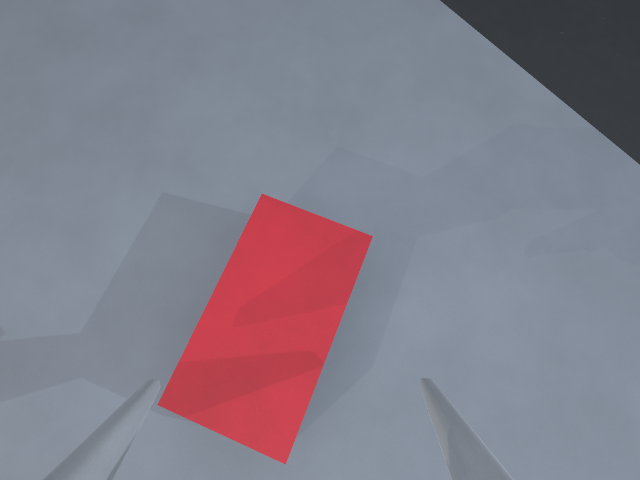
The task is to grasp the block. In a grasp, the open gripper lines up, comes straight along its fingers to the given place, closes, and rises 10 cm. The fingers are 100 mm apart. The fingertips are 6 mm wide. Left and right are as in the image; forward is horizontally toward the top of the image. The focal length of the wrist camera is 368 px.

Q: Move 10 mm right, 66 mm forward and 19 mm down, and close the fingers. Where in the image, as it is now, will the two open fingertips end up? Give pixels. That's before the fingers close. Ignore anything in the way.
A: [213, 235] and [418, 235]

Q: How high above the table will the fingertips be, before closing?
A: 45 mm

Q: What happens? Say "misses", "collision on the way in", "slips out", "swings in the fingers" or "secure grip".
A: misses

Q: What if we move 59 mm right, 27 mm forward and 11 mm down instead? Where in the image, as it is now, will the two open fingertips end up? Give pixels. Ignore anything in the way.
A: [314, 315] and [543, 315]

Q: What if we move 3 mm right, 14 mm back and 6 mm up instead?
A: [155, 427] and [435, 426]

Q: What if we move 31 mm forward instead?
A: [169, 302] and [414, 301]

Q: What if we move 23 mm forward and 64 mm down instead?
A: [210, 330] and [386, 330]

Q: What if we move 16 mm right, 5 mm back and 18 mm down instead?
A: [214, 392] and [447, 391]

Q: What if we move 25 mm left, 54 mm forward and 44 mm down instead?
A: [159, 269] and [344, 269]
